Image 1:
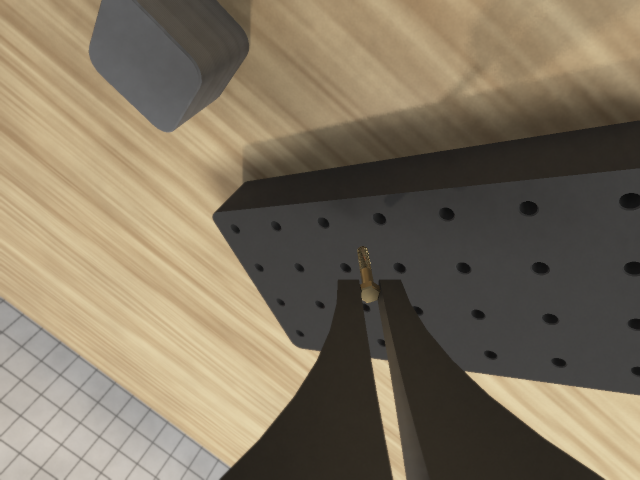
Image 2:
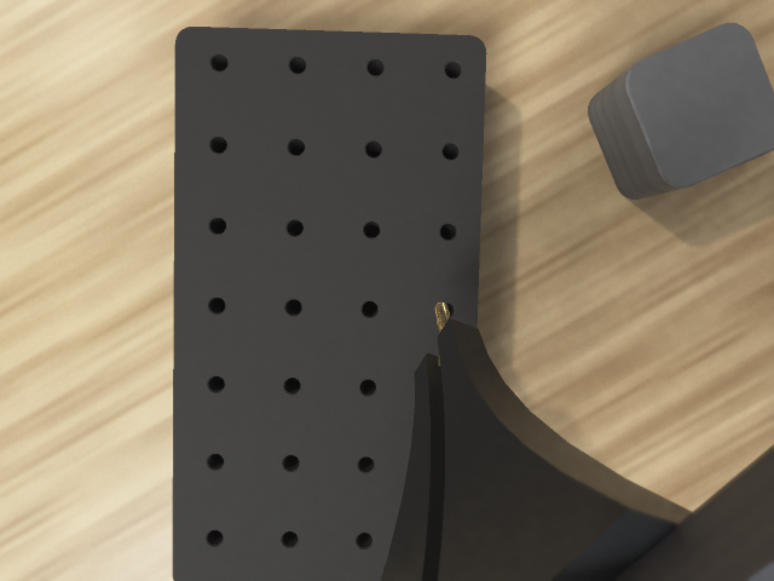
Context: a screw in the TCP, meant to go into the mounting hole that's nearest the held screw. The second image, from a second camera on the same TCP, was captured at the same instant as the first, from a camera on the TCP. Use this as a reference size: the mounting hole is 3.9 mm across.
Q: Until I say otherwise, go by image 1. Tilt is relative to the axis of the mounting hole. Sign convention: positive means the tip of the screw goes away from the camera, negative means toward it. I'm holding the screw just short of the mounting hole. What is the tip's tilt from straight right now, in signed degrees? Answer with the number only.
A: 21

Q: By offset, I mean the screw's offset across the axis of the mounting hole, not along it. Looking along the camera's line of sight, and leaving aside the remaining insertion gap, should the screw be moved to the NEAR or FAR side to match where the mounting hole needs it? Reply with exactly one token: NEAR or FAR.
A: NEAR

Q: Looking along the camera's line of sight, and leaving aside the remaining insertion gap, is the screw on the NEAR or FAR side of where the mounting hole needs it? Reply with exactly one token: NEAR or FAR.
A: FAR

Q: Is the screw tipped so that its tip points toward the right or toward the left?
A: Its tip points toward the left.

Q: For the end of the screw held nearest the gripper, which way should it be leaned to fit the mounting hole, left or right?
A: left

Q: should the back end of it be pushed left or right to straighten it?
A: left
